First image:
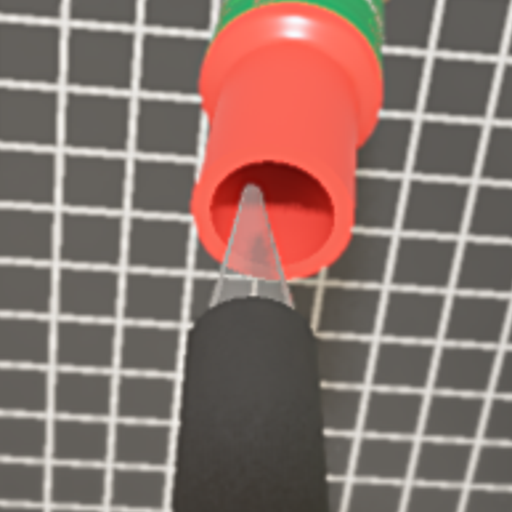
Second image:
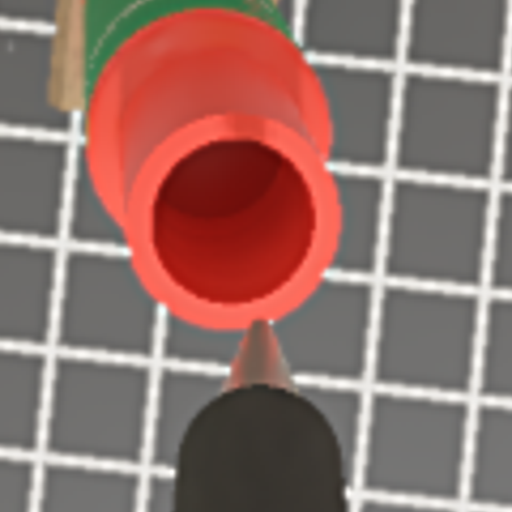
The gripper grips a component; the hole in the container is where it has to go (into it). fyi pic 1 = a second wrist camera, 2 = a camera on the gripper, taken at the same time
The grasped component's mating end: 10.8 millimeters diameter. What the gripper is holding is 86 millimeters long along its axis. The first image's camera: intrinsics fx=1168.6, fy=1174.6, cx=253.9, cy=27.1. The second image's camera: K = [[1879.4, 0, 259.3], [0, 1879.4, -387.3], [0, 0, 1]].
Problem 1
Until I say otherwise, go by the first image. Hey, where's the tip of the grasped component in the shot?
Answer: (252, 192)
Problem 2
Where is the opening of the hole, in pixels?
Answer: (272, 214)
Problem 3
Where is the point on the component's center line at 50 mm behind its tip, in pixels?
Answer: (251, 498)
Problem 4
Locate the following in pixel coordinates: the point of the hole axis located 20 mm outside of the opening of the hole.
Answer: (257, 308)
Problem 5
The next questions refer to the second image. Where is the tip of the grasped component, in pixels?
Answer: (259, 328)
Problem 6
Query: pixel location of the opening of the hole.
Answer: (233, 221)
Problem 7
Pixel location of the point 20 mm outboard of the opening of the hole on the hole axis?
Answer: (251, 286)
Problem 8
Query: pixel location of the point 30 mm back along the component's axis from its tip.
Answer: (259, 465)
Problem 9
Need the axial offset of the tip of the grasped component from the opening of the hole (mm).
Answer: 8 mm
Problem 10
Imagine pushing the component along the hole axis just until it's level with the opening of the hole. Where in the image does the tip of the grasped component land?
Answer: (252, 301)
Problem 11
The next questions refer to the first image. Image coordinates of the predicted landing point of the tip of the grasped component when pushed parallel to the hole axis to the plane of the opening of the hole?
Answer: (257, 160)
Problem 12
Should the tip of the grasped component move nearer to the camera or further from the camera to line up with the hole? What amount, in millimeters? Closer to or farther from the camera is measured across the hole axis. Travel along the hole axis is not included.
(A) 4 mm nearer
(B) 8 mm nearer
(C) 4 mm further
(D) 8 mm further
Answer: D
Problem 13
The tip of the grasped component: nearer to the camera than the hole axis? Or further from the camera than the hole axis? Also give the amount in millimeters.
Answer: nearer, 8 mm
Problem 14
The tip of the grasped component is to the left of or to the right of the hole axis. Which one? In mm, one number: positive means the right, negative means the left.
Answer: -3
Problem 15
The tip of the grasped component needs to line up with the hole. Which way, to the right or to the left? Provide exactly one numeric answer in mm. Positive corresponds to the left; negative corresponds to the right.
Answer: -3
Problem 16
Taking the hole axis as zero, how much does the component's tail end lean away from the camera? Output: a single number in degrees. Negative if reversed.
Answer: -2
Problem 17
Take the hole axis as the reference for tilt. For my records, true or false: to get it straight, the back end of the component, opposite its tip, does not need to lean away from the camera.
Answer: False
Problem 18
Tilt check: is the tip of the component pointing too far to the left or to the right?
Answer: left
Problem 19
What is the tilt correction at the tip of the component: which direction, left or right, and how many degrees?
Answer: Right, 6°
